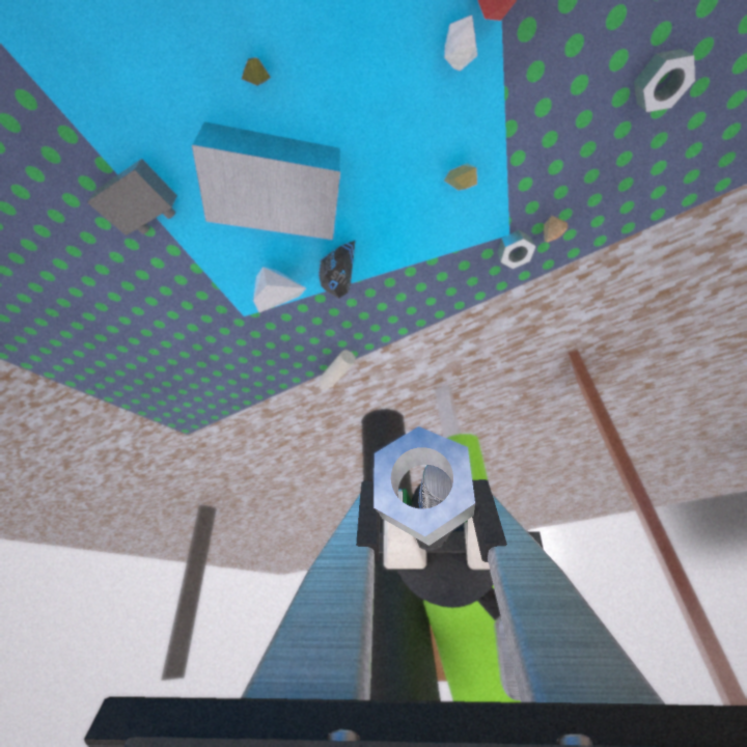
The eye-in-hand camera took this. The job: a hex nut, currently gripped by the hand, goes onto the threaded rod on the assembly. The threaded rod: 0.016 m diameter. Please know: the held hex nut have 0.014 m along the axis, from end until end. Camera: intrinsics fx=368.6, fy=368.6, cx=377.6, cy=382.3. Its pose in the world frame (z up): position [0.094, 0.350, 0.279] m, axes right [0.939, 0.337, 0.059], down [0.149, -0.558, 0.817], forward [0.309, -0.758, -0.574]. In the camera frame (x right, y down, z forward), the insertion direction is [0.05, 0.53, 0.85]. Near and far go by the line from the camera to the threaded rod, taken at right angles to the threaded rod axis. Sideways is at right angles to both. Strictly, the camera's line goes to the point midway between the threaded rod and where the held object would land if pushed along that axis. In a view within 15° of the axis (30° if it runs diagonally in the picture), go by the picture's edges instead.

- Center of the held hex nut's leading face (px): [425, 491]
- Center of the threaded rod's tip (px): [446, 477]
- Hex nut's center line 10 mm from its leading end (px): [422, 481]
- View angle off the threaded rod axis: 19 deg
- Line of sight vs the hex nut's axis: 16 deg
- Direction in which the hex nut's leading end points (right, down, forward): [0.19, 0.53, 0.83]
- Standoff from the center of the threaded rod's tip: 11 mm
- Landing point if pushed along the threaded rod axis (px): [423, 501]
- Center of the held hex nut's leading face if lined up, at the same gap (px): [450, 466]

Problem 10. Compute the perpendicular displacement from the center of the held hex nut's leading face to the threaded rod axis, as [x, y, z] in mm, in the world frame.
[7.7, 3.6, -7.1]

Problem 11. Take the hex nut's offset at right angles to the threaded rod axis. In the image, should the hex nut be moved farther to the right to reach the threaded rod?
Yes

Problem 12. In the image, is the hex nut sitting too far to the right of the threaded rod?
No

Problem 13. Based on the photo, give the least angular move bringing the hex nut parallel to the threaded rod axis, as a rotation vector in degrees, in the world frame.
[1, 1, -8]

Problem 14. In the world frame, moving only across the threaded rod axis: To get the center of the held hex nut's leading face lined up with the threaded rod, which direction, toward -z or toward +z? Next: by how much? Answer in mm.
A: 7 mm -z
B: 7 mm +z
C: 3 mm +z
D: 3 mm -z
A

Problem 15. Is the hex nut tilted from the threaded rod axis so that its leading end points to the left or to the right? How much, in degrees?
8 deg right

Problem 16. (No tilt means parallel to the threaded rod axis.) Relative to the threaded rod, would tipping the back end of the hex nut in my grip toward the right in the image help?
Yes

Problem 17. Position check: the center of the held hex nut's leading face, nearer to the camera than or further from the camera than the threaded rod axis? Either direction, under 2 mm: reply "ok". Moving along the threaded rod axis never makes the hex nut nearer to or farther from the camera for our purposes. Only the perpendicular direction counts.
Nearer

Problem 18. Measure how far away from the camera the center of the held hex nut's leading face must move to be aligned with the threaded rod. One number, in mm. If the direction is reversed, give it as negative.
10

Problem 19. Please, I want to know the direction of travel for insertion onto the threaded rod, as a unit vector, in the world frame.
[0.39, -0.92, -0.06]

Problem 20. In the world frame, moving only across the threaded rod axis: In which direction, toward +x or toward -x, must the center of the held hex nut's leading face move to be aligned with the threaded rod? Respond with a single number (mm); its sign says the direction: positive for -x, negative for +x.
-8

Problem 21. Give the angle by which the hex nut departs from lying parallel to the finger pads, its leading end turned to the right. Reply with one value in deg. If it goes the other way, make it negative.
8
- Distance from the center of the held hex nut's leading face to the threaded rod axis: 11 mm
